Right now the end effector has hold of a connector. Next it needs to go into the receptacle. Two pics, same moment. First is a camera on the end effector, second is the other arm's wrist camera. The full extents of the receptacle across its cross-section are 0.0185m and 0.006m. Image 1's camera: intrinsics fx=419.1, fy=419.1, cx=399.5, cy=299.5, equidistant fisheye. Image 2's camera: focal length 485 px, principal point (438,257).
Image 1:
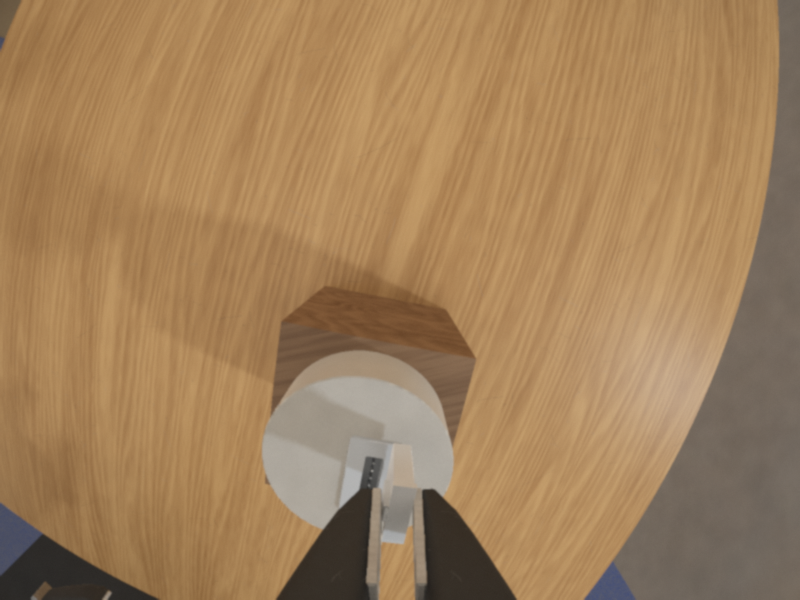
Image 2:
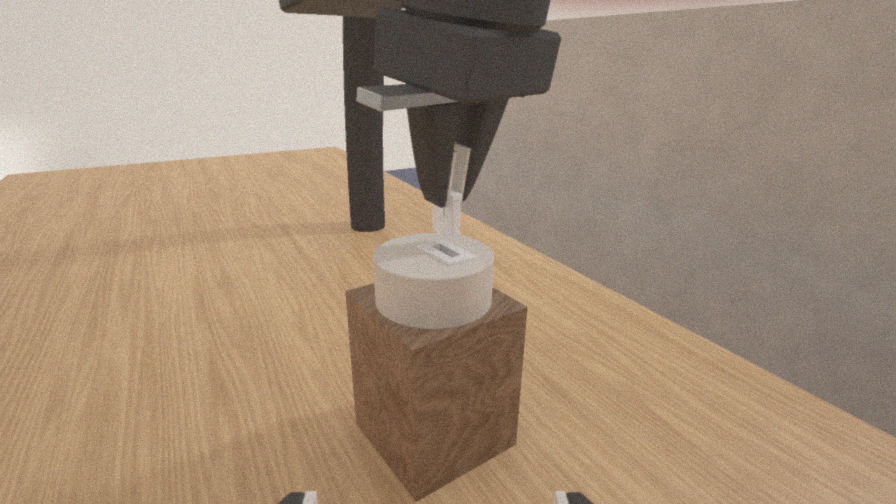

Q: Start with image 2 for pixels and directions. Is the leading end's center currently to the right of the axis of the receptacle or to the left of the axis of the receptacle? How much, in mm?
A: Left, 0.1 mm
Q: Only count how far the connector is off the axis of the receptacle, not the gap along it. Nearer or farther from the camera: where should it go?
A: nearer
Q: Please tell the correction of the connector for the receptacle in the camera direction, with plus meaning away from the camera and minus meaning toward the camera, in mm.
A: -12.0 mm
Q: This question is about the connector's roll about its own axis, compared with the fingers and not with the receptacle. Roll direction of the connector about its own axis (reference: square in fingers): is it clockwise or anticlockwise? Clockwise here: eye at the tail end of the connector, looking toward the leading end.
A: Clockwise
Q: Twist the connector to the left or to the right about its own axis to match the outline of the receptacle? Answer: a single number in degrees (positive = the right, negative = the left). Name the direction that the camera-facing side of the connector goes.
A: -2
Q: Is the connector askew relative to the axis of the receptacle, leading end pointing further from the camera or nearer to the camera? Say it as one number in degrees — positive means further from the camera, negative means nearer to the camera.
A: 0
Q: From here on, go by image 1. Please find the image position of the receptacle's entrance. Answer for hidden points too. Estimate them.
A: (370,480)
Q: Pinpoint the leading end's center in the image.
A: (397,468)
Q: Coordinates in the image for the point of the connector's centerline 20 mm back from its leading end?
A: (398,508)
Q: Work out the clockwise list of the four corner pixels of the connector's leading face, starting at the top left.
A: (393,442), (411,444), (401,492), (383,490)
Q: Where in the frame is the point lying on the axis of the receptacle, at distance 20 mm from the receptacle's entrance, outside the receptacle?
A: (366,519)
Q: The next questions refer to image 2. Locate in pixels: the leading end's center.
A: (445,233)
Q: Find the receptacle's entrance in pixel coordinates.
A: (445,250)
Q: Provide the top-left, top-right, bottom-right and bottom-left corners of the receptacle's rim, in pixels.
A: (431,246), (440,243), (461,254), (451,257)
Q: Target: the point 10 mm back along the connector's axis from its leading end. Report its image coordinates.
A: (446,215)
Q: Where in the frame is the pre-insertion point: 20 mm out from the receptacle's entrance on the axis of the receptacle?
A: (446,213)
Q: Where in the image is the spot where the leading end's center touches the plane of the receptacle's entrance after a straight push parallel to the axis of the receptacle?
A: (445,242)
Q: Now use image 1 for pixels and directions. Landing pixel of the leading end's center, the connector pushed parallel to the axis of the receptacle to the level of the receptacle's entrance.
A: (397,459)
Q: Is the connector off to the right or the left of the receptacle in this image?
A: The right
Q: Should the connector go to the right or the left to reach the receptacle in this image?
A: The left
